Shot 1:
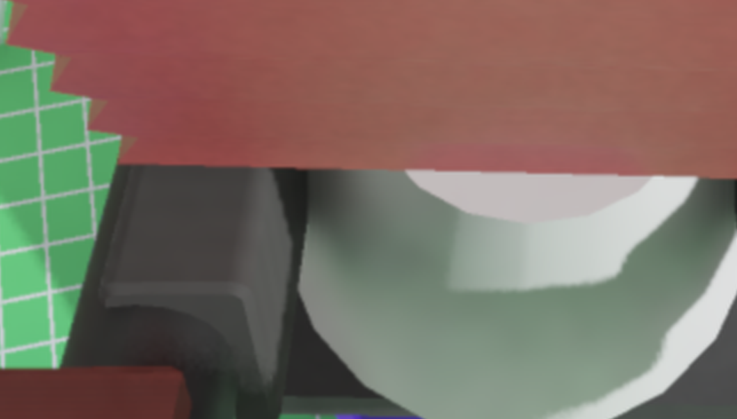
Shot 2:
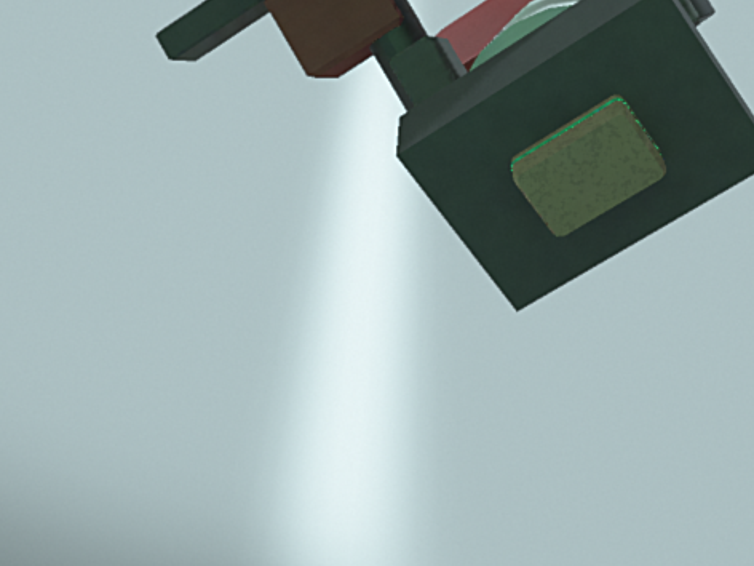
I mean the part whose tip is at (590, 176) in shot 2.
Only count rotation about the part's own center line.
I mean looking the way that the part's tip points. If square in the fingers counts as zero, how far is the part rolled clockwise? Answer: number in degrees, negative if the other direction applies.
1
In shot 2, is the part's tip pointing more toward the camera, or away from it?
Toward
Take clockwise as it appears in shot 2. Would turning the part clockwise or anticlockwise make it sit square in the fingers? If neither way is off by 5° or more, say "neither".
neither
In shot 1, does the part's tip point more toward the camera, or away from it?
Away
